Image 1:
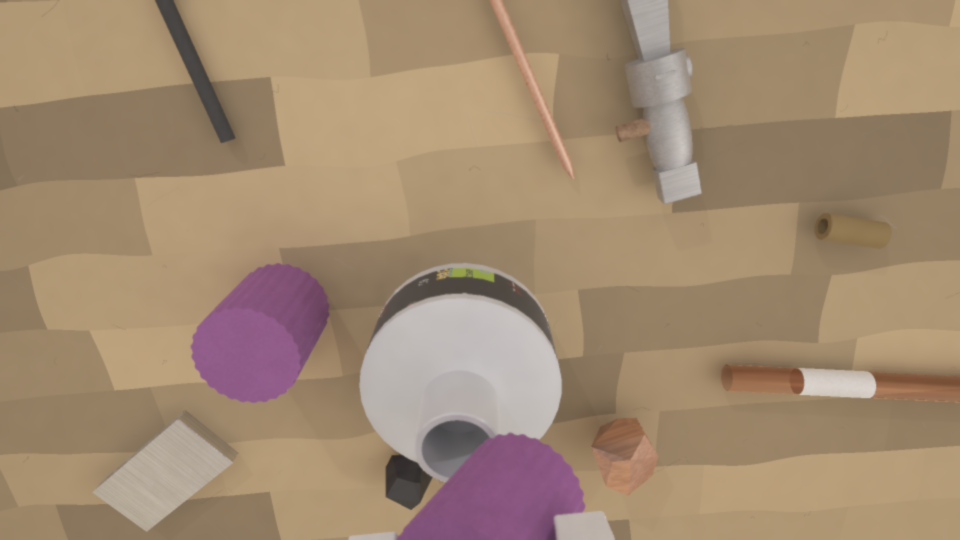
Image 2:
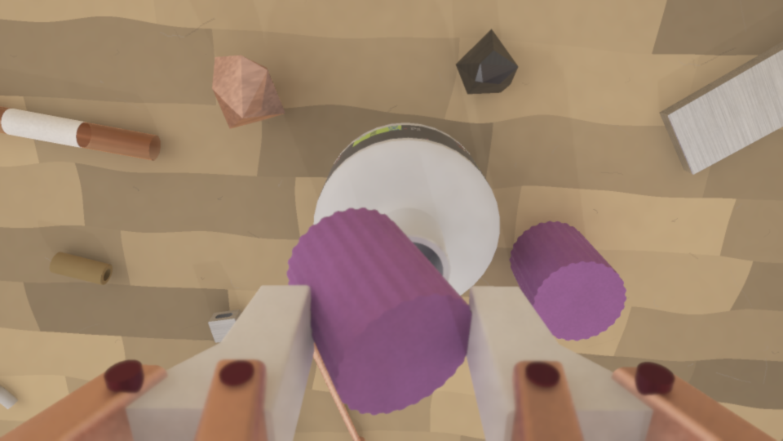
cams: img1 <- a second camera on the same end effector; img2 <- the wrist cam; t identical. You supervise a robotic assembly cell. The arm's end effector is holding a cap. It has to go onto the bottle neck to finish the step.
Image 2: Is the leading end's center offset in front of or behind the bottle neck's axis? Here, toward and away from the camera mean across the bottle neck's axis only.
In front
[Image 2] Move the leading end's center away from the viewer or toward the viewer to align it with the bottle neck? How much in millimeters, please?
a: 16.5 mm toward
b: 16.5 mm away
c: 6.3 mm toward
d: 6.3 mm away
d
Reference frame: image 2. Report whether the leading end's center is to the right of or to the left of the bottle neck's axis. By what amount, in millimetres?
Left, 15.2 mm
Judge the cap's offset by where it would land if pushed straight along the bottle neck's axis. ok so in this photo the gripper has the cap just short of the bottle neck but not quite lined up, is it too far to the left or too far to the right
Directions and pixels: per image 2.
too far to the left
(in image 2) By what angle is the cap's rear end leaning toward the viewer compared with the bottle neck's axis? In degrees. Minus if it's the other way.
-9
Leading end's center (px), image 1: [524, 490]
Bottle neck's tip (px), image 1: [457, 450]
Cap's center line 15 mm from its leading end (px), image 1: [496, 530]
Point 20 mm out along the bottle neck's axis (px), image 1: [453, 513]
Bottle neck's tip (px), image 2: [409, 272]
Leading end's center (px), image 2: [347, 261]
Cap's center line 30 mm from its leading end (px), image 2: [406, 351]
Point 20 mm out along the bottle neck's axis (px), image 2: [412, 317]
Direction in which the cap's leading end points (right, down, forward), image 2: [-0.43, -0.48, 0.76]
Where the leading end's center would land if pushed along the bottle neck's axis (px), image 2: [350, 247]
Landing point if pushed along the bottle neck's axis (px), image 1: [522, 467]
